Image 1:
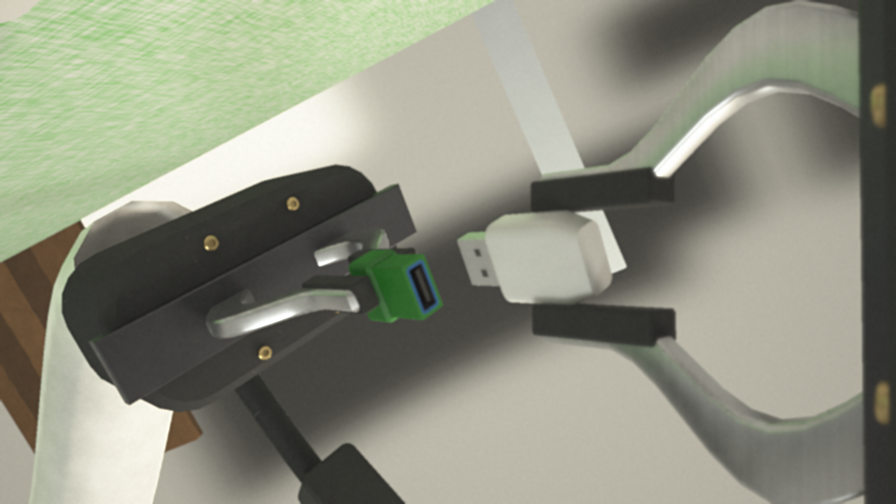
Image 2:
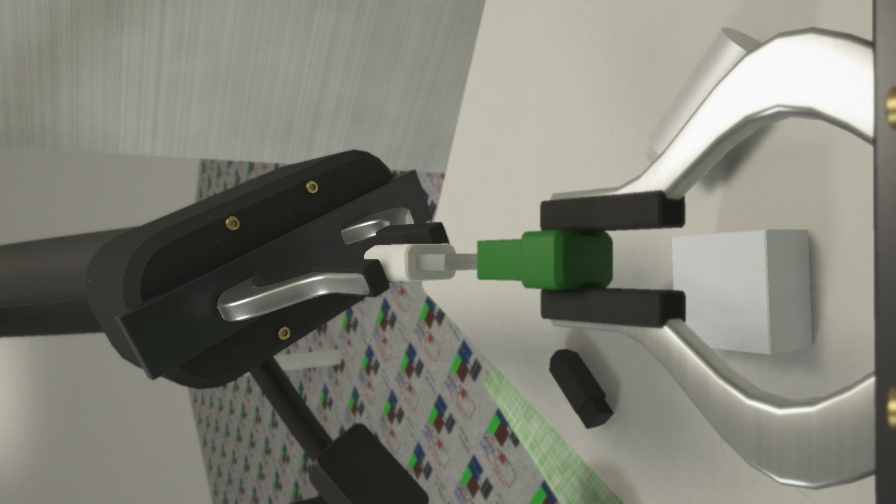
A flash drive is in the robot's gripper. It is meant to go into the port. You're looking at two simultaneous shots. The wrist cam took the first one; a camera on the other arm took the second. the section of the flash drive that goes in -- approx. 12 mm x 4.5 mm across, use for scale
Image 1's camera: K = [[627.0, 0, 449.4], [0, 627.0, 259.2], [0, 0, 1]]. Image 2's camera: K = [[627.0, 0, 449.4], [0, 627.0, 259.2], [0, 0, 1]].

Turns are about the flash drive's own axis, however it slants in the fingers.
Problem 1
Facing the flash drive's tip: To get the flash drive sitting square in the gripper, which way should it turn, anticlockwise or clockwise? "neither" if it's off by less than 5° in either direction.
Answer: anticlockwise
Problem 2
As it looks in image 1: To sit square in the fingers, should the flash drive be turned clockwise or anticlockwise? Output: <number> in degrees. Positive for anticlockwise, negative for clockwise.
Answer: -25
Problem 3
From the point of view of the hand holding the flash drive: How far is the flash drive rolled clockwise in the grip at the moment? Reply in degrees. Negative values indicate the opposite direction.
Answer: -25
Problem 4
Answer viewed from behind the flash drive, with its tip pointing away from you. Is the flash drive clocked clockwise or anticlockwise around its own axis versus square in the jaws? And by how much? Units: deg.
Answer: anticlockwise, 25°
